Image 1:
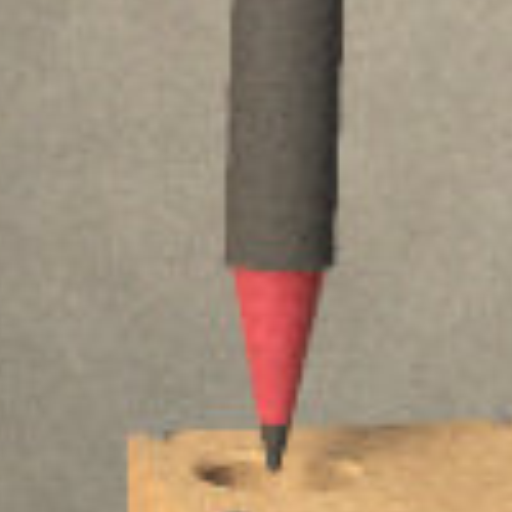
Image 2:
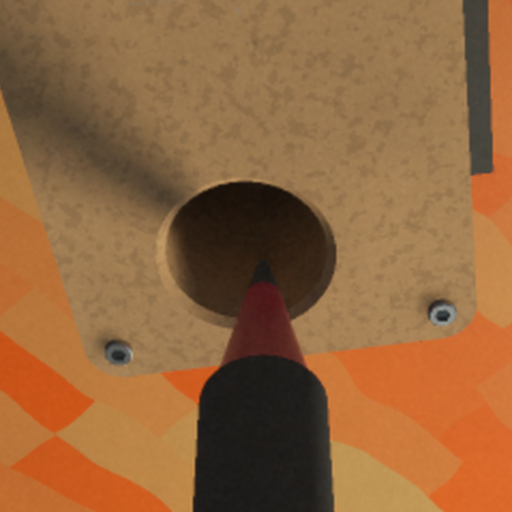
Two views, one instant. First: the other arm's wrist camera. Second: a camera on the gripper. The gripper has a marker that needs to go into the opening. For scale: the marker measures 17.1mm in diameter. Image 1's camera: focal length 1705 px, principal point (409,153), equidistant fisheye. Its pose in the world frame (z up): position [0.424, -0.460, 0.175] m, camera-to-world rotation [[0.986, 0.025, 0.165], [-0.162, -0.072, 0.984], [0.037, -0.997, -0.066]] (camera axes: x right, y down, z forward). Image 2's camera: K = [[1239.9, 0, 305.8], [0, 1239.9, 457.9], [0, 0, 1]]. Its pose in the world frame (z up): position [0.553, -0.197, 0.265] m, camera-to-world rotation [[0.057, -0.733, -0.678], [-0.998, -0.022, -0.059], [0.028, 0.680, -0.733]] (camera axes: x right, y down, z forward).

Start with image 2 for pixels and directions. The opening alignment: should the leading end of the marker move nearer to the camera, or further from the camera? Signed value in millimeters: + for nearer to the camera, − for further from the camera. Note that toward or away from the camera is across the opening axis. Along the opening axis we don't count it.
0.9
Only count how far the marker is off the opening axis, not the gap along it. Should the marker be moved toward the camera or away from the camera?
toward the camera
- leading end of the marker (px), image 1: (273,472)
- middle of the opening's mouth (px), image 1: (278,470)
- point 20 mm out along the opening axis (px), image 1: (281,346)
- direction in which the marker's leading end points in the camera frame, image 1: [-0.04, 1.00, 0.07]
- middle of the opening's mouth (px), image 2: (246,257)
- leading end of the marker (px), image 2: (263,264)
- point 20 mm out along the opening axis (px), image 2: (245,338)
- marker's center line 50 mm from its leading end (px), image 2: (263,496)
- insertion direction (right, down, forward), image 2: [-0.03, -0.68, 0.73]
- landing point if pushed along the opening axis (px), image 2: (263,263)
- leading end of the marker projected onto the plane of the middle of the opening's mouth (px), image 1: (273,474)
